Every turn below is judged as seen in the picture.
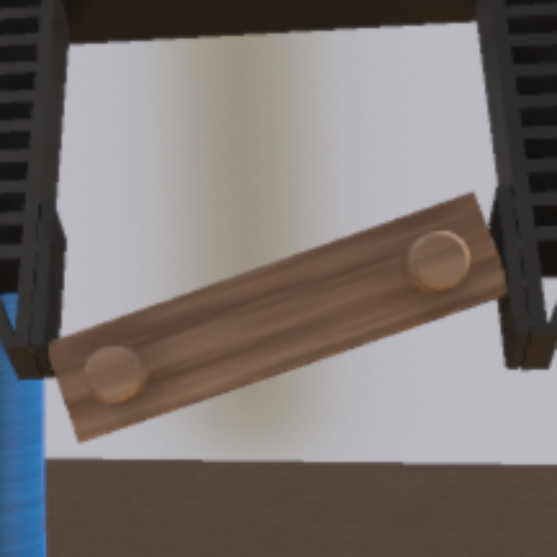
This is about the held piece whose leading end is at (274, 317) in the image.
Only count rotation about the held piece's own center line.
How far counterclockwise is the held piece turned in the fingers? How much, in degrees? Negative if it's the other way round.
18
